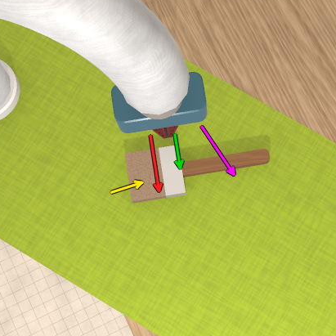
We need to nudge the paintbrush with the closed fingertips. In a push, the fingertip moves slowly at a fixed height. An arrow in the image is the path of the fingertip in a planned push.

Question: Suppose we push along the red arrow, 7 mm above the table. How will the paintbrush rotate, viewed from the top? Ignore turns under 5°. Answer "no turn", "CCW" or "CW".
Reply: CCW
